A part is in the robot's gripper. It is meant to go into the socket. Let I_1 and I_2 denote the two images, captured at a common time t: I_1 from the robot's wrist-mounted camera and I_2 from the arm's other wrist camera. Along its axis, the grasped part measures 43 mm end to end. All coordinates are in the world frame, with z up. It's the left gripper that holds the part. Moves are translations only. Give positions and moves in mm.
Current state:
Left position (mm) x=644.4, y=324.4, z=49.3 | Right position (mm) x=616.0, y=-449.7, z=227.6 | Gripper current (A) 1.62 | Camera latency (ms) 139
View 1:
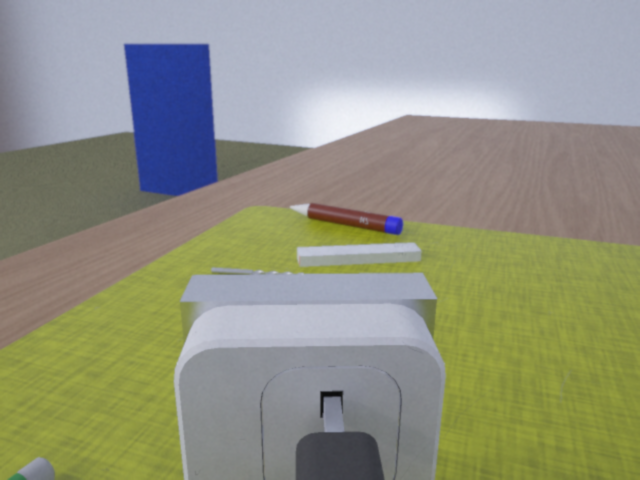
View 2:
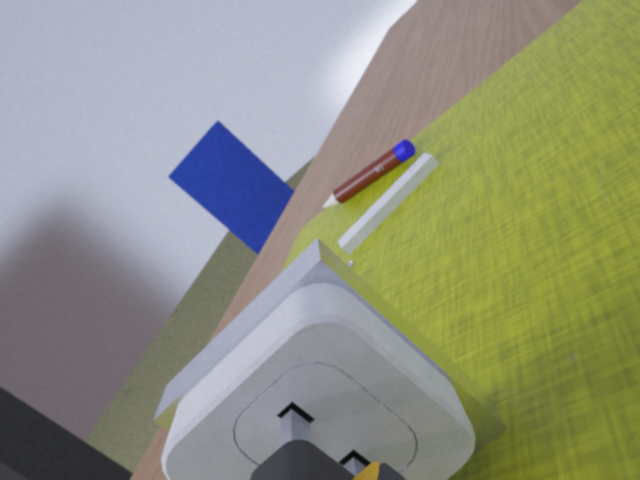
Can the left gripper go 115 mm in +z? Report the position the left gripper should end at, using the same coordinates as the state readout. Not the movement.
x=644.4, y=324.4, z=164.3
